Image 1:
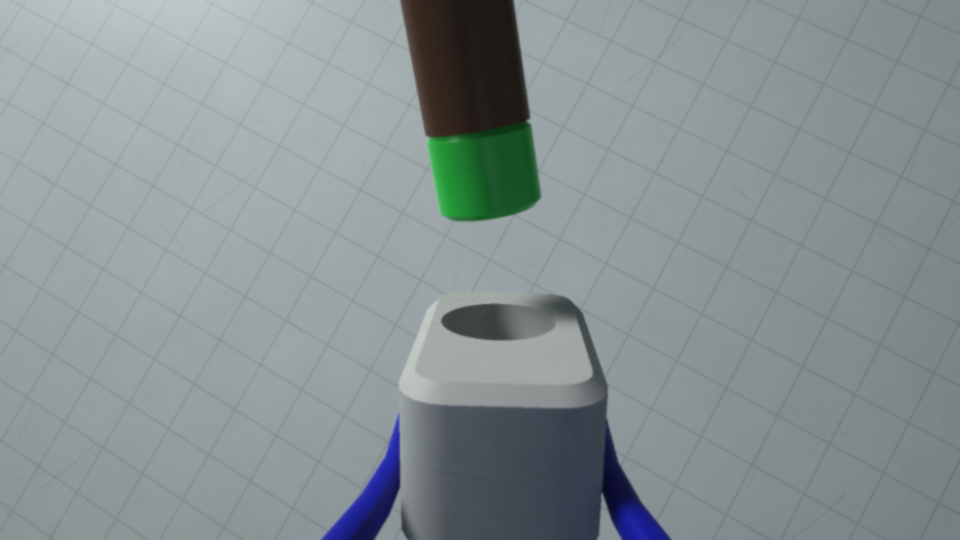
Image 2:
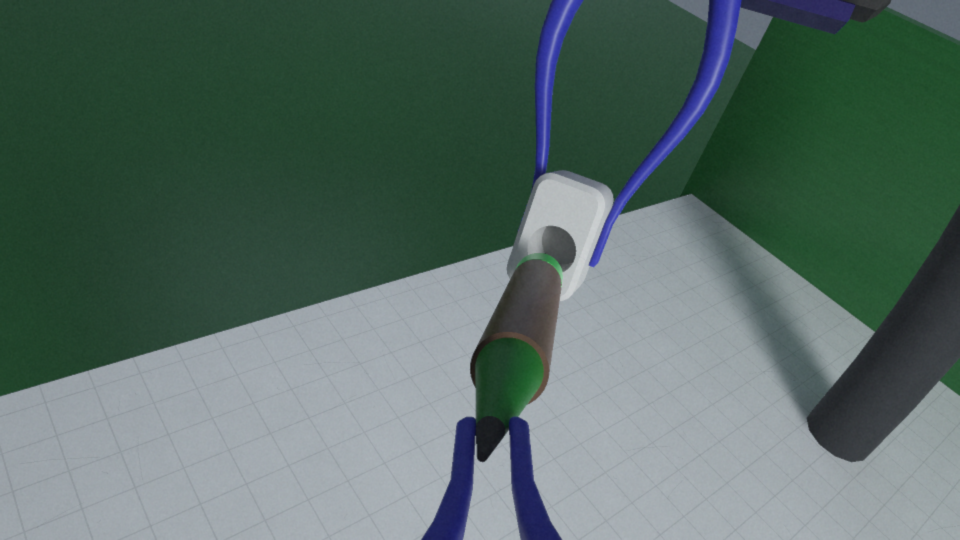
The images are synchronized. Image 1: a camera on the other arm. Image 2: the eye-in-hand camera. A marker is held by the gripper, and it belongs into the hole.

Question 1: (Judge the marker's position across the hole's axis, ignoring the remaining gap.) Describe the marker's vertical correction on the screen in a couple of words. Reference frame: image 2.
Move it up

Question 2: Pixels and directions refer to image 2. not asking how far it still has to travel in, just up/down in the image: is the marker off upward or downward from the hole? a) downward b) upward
a

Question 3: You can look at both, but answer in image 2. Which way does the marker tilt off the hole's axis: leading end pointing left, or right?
left

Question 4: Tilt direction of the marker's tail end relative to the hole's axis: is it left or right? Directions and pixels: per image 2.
right
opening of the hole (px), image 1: (498, 320)
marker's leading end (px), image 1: (491, 209)
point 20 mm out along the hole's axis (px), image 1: (501, 196)
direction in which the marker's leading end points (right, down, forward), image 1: [0.16, 0.94, 0.29]
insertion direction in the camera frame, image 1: [-0.02, 0.97, 0.24]
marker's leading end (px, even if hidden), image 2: (538, 276)
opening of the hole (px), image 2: (551, 250)
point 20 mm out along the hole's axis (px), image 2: (538, 259)
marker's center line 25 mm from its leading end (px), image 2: (533, 292)
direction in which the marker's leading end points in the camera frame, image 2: [0.13, -0.19, 0.97]
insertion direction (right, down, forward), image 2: [0.31, -0.18, 0.93]
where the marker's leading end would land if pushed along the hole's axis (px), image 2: (550, 266)
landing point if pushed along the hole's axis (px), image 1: (489, 308)
